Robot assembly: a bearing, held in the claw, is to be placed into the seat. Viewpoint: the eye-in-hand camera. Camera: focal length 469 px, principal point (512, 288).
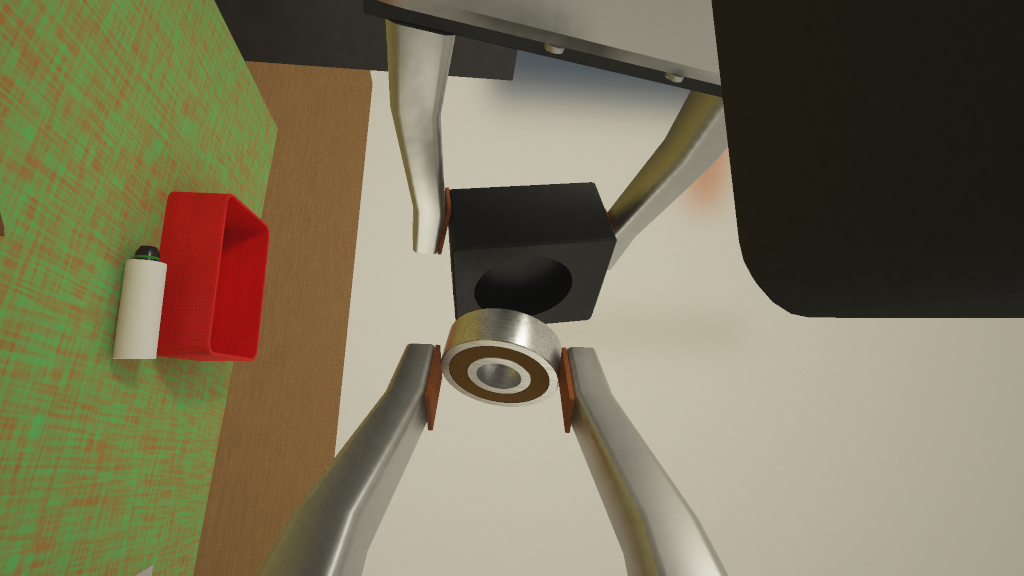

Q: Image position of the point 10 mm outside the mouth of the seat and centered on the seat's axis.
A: (528, 311)
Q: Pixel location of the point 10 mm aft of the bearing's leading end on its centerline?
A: (499, 372)
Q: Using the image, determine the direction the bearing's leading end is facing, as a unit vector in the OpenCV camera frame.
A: [0.15, -0.72, 0.68]
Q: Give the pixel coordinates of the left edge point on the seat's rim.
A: (474, 298)
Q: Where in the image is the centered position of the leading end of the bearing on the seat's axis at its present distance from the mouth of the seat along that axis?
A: (537, 356)
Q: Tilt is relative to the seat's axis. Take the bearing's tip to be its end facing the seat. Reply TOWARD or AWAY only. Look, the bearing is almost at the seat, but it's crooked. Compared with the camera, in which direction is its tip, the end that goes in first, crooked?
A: AWAY
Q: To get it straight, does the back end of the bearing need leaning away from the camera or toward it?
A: Away from the camera
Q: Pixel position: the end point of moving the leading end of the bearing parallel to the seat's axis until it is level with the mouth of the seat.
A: (493, 276)
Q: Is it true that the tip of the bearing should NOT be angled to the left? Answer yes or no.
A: no
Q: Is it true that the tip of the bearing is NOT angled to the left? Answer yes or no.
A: yes
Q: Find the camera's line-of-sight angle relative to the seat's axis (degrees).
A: 53.3°
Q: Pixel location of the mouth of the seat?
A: (523, 289)
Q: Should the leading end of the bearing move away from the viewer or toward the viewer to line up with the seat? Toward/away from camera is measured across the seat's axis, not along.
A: Away
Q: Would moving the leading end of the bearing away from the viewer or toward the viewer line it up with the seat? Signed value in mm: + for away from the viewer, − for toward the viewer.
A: 10.4
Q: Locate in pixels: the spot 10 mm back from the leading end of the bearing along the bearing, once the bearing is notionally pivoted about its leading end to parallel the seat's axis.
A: (509, 374)
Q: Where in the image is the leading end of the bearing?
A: (504, 345)
